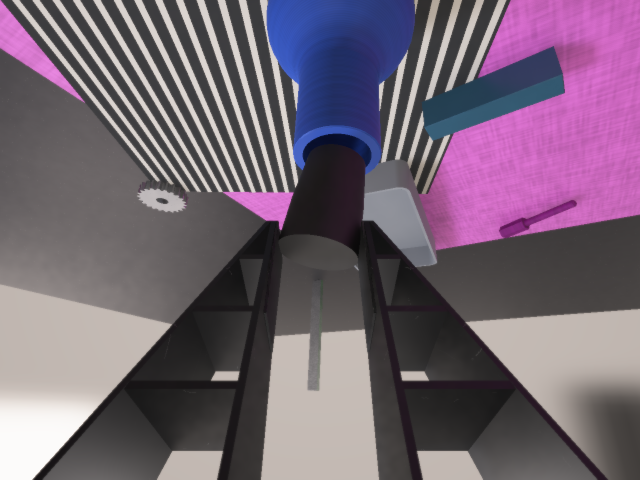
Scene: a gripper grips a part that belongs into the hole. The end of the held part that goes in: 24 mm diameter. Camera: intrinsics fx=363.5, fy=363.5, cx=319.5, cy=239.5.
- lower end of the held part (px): [336, 164]
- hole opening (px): [336, 157]
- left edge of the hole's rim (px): [302, 156]
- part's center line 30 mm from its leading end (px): [320, 240]
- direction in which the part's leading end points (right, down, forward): [0.19, -0.88, 0.43]
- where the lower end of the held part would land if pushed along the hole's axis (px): [336, 154]
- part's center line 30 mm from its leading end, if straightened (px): [334, 242]
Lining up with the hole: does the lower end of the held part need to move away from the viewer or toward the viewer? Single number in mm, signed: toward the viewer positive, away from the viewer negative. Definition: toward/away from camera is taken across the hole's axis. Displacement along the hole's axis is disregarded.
-1.5
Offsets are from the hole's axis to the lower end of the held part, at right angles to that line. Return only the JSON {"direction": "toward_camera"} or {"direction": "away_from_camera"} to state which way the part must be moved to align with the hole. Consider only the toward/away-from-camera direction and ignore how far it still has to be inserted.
{"direction": "away_from_camera"}
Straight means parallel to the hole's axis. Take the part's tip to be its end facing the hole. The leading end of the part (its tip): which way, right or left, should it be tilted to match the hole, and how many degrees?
Left, 9°
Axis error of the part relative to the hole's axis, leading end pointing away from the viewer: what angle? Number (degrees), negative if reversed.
1
